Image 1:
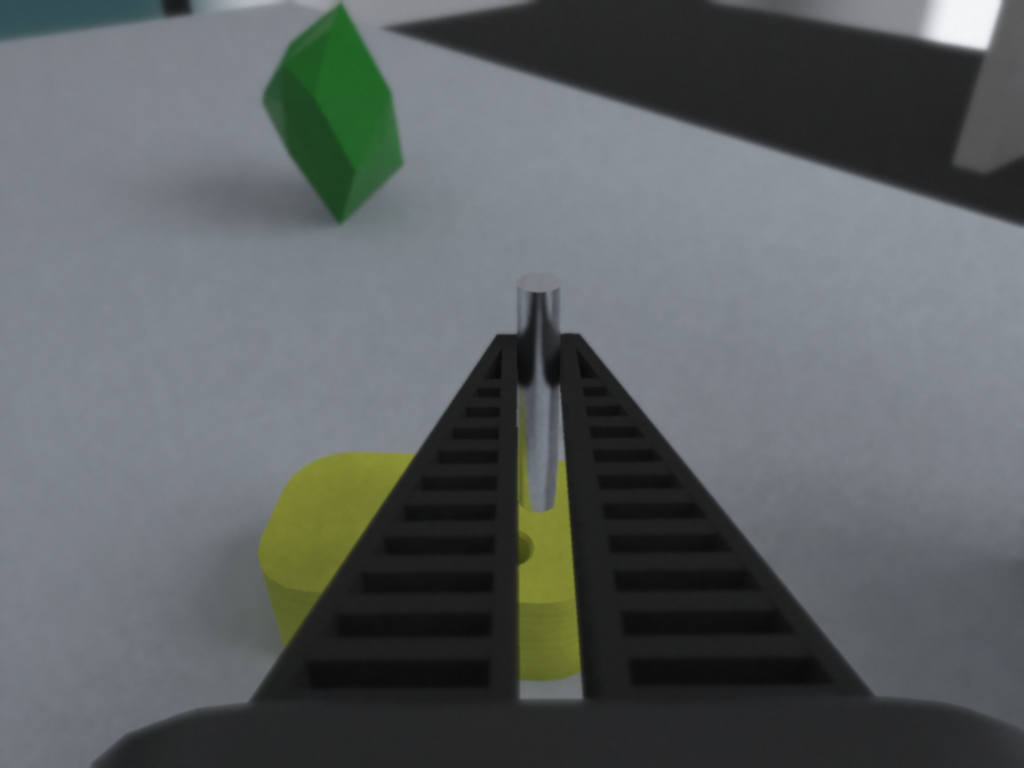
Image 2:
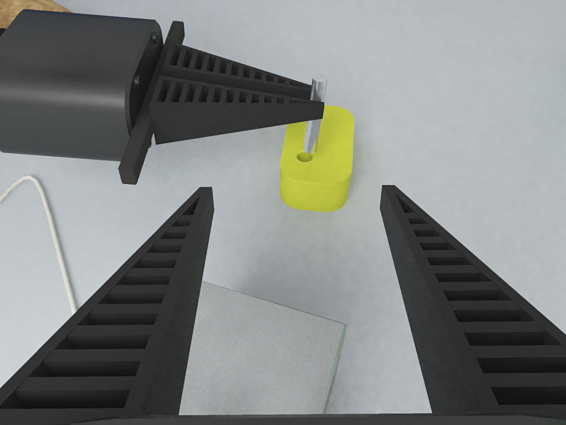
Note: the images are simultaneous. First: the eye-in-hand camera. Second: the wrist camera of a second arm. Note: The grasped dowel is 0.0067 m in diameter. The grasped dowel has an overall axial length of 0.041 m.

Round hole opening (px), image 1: (508, 547)
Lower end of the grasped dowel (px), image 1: (537, 499)
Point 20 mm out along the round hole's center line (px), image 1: (505, 462)
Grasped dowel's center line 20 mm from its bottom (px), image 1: (538, 403)
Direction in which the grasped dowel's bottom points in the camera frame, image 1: [0.01, 0.85, 0.53]
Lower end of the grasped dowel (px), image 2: (310, 149)
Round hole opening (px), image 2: (304, 156)
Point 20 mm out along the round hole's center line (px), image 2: (306, 125)
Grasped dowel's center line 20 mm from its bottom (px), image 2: (314, 116)
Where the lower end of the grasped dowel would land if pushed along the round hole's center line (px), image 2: (309, 163)
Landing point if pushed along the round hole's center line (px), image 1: (538, 538)

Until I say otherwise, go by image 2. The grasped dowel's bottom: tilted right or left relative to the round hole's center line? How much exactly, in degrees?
3° left

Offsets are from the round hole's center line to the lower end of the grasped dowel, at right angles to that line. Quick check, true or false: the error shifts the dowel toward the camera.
True

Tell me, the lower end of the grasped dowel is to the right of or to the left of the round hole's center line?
Right

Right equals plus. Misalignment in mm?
2.5 mm
